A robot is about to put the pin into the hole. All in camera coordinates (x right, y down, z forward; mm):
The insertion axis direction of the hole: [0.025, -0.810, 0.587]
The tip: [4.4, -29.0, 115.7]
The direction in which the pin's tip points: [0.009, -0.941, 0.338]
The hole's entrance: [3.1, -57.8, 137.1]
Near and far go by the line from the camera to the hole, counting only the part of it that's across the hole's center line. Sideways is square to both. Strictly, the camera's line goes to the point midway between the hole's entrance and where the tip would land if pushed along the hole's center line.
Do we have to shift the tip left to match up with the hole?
Yes

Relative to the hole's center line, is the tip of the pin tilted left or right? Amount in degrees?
Left, 1°

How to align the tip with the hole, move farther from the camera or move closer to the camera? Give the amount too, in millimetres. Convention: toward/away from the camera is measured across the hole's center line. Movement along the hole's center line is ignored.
0 mm

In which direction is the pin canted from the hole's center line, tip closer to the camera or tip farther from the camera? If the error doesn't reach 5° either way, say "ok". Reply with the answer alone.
Closer
